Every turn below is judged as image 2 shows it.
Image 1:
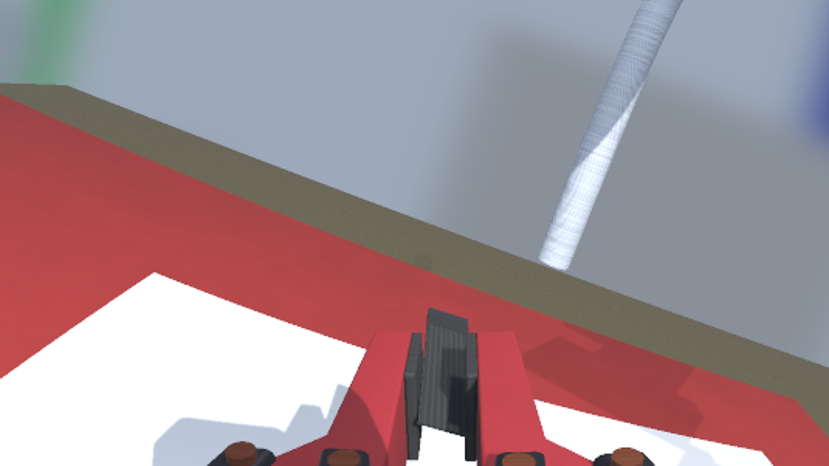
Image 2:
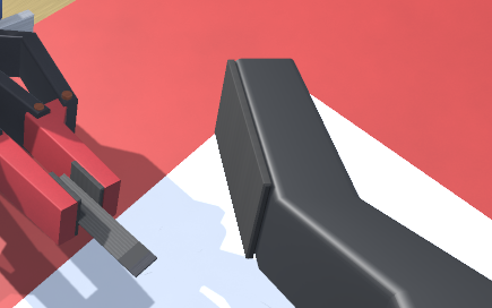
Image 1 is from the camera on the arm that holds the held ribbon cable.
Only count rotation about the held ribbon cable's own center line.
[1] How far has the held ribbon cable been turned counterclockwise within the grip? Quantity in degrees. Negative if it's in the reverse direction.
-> 20
